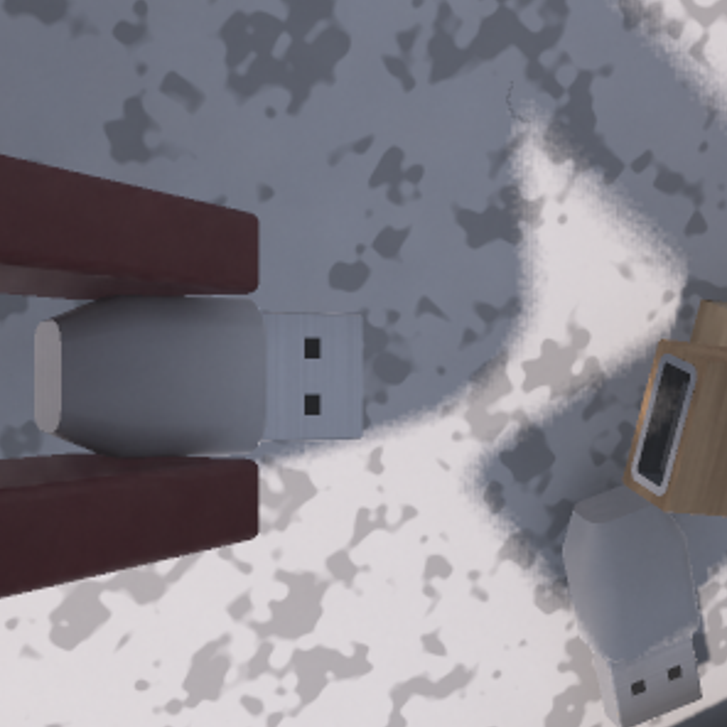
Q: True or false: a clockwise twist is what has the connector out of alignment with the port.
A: False
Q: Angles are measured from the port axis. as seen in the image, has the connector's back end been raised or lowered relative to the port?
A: it's been lowered.
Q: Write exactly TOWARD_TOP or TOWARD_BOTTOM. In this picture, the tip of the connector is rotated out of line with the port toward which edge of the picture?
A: TOWARD_TOP
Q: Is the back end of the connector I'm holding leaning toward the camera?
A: Yes.
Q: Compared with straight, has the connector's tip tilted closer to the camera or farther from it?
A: Farther from the camera.
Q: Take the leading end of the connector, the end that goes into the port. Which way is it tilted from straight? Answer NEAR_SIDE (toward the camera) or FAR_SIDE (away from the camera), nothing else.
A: FAR_SIDE
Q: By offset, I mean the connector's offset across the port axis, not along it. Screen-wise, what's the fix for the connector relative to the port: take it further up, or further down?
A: Take it further down on the screen.
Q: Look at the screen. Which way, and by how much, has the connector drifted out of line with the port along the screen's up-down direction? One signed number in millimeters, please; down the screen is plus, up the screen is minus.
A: -2 mm
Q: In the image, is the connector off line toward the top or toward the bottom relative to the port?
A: Toward the top
